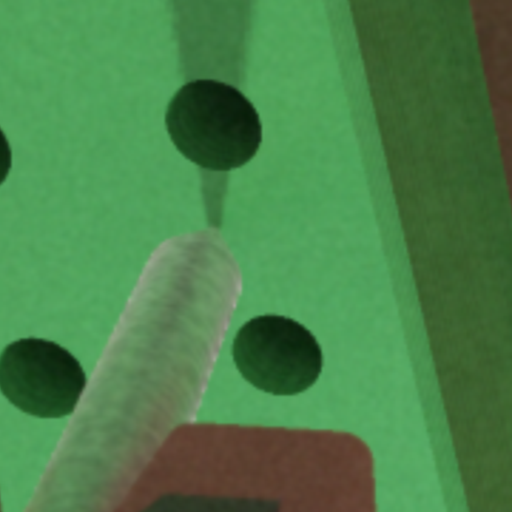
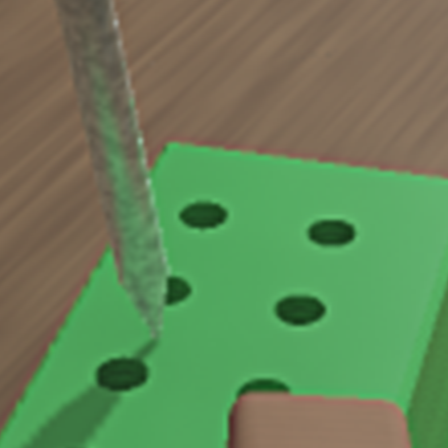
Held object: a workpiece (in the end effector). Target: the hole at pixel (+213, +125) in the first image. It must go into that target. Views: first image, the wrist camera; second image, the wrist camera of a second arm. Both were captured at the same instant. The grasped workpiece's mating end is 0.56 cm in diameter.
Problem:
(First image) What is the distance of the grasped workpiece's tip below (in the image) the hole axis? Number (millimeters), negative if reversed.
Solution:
7.1

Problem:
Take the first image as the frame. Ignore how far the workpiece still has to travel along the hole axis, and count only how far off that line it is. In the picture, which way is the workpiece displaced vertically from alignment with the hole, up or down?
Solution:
Down

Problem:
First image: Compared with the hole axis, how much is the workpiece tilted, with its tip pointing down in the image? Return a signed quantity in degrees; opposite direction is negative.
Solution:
0

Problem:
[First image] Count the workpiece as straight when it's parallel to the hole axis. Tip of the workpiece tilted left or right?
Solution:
Left

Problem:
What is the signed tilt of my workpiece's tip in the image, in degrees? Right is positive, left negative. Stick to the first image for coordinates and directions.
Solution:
-7°

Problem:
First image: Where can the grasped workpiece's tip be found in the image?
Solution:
(213, 232)

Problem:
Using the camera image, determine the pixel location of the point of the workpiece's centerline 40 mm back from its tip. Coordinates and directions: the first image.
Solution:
(95, 508)

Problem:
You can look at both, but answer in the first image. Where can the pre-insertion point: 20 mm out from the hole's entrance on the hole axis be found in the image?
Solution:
(112, 229)

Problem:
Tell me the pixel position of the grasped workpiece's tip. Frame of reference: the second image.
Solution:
(157, 337)

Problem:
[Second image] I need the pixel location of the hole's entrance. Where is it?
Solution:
(122, 374)

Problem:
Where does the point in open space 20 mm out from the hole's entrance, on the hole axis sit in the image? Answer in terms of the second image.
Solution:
(107, 219)

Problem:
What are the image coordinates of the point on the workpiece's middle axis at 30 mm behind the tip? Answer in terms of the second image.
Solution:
(103, 93)

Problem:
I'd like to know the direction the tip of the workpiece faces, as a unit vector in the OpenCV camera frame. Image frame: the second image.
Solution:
[0.11, 0.77, 0.63]

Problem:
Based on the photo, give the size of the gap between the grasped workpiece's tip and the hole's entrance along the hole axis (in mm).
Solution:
0.2 mm

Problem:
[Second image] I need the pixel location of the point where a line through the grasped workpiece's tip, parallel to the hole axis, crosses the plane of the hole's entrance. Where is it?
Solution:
(157, 338)

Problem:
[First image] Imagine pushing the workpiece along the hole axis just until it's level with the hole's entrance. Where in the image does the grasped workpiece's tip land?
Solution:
(214, 231)
